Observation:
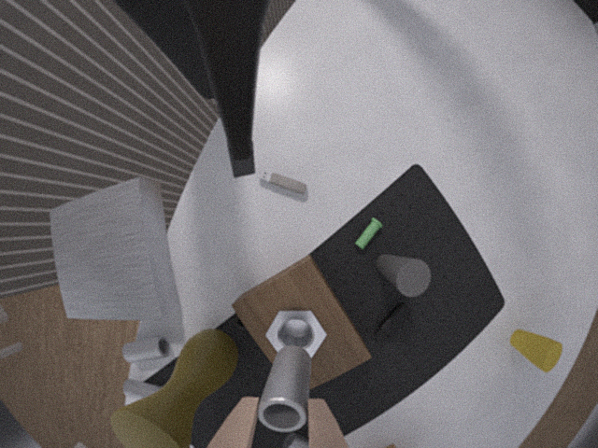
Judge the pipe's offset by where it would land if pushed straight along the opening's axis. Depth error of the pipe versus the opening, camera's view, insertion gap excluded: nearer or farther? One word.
farther
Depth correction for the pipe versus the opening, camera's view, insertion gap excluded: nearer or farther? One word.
nearer
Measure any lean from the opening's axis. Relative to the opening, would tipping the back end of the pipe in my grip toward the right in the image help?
Yes
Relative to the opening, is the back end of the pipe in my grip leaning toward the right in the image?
No
